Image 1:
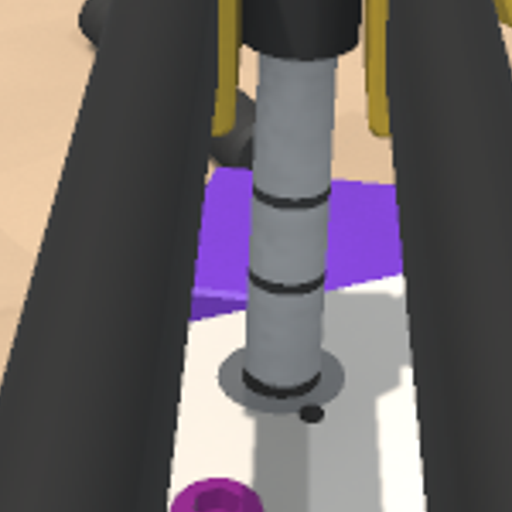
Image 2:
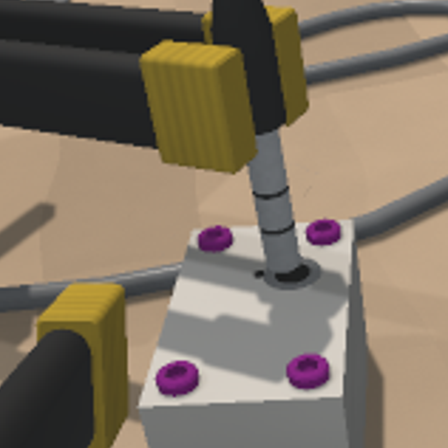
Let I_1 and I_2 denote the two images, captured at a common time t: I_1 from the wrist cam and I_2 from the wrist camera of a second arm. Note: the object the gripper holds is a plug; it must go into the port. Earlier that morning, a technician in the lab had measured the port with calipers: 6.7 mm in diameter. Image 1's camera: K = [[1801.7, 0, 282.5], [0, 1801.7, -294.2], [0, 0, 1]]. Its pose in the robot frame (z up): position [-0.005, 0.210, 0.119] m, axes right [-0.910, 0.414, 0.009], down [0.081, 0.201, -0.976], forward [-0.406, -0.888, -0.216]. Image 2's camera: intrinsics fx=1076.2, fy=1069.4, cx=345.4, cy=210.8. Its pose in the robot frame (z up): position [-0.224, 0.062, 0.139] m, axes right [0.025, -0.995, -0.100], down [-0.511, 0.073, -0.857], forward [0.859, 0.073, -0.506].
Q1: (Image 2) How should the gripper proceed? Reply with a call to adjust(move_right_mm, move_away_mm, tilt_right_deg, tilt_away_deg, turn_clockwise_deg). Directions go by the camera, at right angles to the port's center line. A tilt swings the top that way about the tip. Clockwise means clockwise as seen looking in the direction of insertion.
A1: adjust(1.3, -0.8, 1, 2, 0)
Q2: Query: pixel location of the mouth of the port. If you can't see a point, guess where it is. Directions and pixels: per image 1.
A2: (281, 375)
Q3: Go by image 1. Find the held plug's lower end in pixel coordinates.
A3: (281, 373)
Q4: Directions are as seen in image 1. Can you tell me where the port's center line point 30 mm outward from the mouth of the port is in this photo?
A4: (284, 42)
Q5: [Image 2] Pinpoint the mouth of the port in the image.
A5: (292, 273)
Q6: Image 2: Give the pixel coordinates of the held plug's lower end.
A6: (284, 266)
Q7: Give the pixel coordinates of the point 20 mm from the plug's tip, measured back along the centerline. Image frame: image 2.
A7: (267, 172)
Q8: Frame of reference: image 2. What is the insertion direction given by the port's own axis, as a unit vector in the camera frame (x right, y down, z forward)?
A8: [0.10, 0.86, 0.51]
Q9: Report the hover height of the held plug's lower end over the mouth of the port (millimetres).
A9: 1.2
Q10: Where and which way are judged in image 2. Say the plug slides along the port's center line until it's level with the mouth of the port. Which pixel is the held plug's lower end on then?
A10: (285, 271)
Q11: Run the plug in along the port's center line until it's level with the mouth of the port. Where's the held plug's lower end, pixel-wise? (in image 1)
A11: (281, 386)
